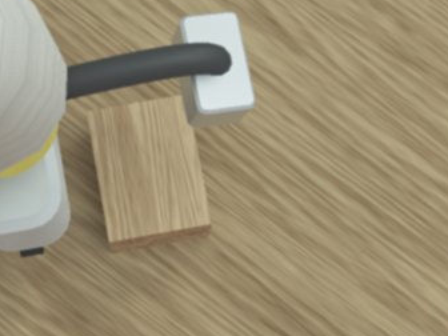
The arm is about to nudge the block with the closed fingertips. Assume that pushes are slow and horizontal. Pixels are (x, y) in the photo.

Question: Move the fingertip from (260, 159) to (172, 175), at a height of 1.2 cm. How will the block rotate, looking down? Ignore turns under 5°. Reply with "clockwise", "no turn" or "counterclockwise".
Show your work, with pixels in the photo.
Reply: In the photo, it goes mostly left.
The center of mass is at (148, 175).
The push's line passes through the center of mass.
Pushing left, through the center of mass, slides it with almost no turn.
Answer: no turn
